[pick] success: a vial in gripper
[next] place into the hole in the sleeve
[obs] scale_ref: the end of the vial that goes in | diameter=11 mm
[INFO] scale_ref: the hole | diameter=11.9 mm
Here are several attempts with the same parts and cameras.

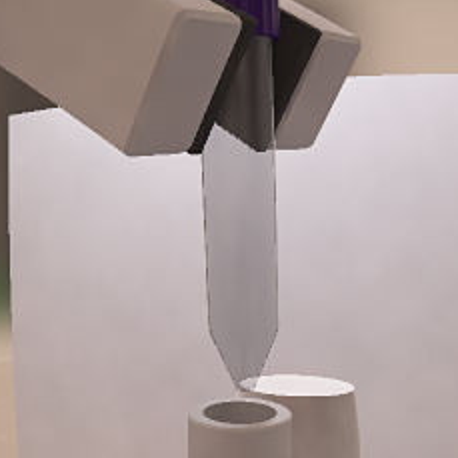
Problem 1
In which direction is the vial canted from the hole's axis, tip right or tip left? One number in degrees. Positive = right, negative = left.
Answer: 2

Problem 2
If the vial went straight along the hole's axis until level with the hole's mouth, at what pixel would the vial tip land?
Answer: [245, 410]

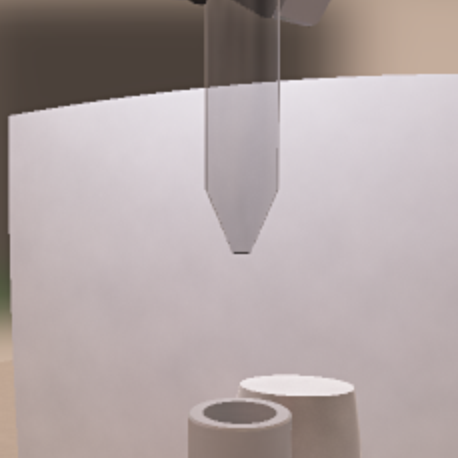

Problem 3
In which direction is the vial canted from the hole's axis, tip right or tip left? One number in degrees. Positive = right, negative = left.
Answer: 0

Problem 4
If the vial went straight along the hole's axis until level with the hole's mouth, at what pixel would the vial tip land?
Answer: [239, 412]

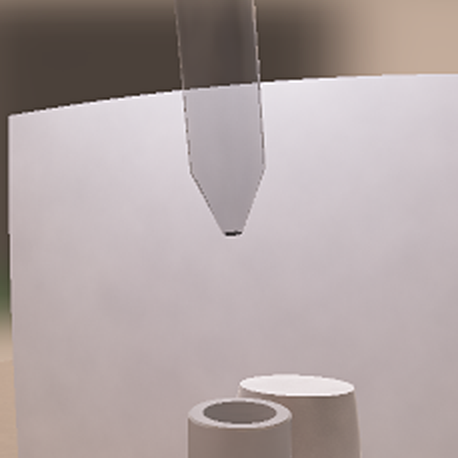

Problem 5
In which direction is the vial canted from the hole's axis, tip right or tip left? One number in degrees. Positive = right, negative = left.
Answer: 4

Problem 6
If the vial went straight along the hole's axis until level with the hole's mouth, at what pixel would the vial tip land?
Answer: [231, 415]

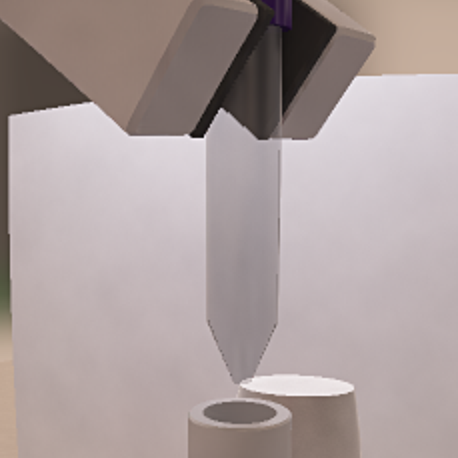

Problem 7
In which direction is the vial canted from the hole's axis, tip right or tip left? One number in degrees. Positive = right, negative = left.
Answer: 0

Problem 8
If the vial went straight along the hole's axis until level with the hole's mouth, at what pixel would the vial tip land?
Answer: [241, 412]

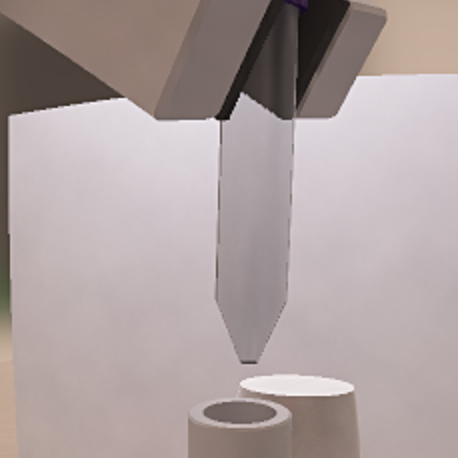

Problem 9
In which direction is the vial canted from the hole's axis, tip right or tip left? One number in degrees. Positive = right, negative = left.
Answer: -2

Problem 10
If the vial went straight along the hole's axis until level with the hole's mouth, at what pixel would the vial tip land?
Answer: [247, 414]

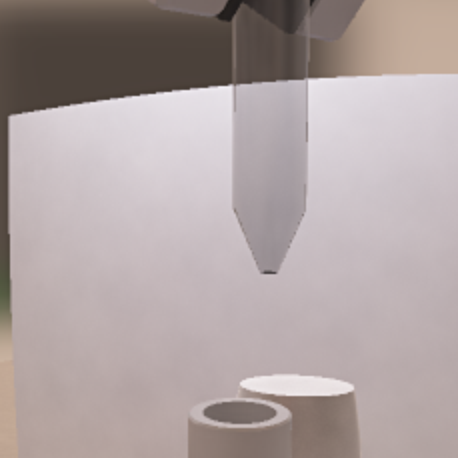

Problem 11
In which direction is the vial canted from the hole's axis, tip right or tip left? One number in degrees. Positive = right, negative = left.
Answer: 0

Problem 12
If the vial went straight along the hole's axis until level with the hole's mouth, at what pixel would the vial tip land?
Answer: [265, 412]

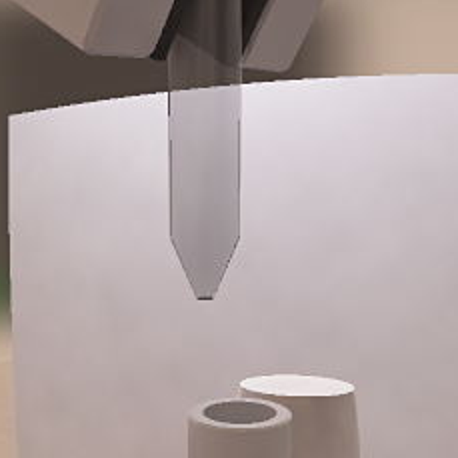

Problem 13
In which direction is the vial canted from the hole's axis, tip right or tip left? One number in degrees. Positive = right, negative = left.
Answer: 0

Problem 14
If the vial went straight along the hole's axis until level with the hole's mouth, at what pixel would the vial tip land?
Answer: [205, 404]

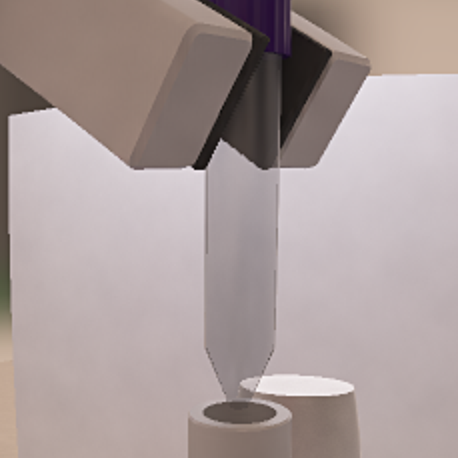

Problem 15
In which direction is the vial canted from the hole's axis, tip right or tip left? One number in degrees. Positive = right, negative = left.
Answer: 0

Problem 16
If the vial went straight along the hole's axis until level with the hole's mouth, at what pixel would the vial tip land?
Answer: [238, 412]
